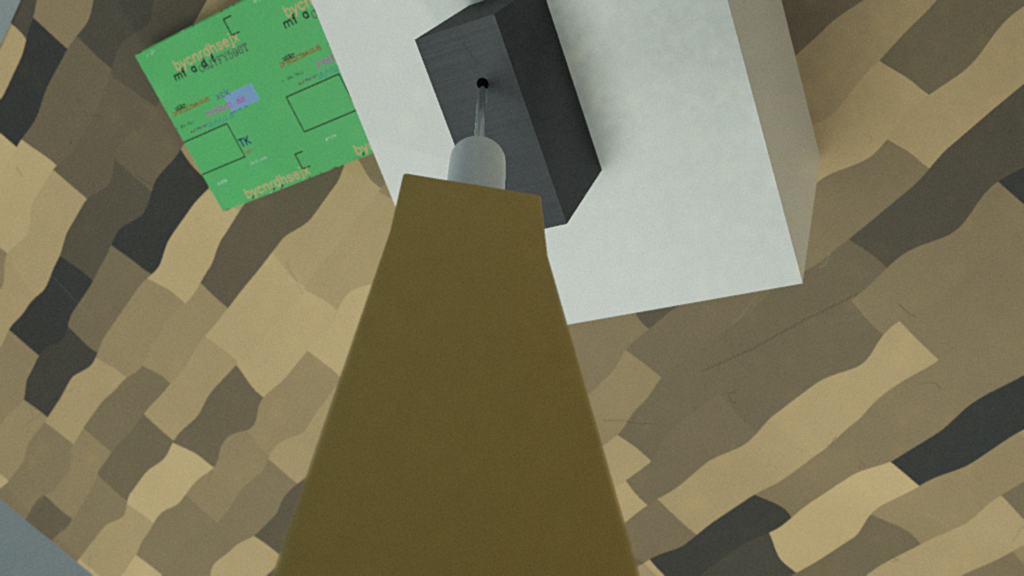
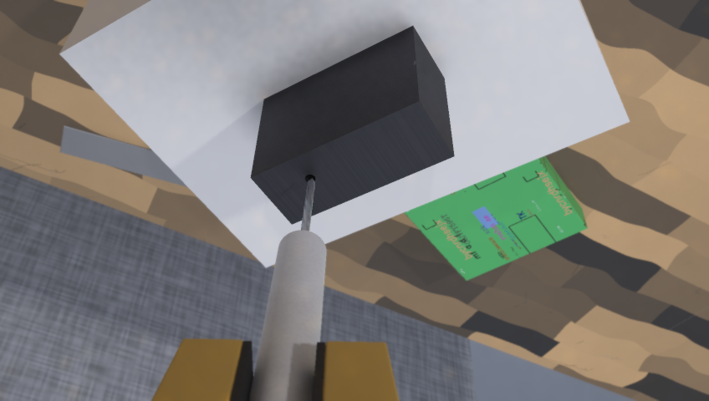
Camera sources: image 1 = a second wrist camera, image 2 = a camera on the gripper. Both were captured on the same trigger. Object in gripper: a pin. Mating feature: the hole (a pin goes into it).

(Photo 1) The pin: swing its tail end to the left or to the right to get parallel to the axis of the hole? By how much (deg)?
left, 17.5°
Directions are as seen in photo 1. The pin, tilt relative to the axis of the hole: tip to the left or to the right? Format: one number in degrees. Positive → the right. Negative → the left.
-17.5
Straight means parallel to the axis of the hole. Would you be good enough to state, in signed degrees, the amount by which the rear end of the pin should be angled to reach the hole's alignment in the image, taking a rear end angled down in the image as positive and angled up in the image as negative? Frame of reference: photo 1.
-3.6°
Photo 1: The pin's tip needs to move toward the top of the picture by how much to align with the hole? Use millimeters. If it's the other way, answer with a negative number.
+0.5
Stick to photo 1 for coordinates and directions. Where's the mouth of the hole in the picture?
[482, 83]
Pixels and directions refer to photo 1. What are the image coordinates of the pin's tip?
[482, 86]
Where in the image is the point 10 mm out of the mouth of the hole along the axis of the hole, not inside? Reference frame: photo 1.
[467, 97]
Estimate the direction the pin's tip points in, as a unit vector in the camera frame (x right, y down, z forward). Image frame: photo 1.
[0.00, -0.52, 0.85]
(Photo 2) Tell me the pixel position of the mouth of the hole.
[310, 178]
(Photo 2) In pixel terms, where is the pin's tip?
[311, 178]
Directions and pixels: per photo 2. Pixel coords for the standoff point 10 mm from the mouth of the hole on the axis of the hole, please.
[308, 204]
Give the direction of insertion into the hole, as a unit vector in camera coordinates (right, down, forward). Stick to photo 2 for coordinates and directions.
[0.01, -0.68, 0.74]
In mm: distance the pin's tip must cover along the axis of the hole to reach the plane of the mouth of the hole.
0.2 mm
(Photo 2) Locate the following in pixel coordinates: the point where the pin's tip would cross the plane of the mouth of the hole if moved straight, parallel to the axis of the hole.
[312, 178]
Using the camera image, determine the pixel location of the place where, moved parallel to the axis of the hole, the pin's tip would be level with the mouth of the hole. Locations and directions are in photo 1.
[483, 86]
